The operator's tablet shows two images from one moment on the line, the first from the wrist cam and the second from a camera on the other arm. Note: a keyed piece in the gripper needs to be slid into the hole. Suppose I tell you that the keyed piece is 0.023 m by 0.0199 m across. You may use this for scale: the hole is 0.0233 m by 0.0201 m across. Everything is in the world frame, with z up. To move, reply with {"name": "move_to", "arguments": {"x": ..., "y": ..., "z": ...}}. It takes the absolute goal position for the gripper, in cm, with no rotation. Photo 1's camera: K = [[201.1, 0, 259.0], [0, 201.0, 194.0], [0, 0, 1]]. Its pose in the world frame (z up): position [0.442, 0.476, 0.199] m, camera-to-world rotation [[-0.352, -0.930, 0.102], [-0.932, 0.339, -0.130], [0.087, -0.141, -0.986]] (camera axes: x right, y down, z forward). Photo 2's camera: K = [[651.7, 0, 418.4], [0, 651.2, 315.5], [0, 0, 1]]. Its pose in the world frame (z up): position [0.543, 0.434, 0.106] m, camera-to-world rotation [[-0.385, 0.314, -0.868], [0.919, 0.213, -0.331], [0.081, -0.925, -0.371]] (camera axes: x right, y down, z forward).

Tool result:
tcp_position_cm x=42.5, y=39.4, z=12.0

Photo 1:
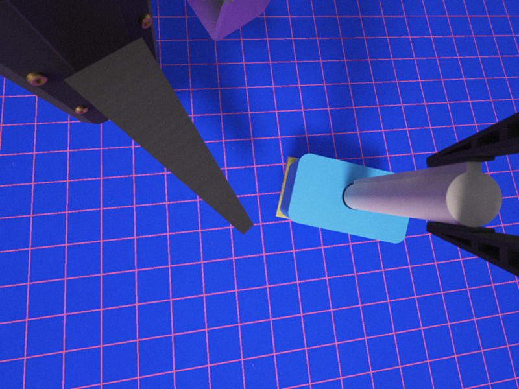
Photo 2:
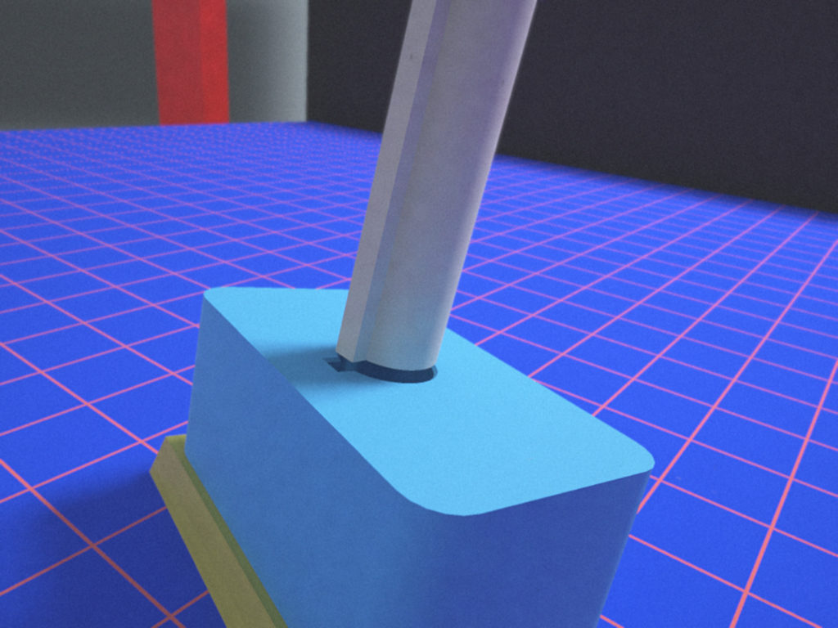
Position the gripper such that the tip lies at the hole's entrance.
{"name": "move_to", "arguments": {"x": 42.5, "y": 39.4, "z": 11.7}}
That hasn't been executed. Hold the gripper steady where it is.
{"name": "move_to", "arguments": {"x": 42.5, "y": 39.4, "z": 12.0}}
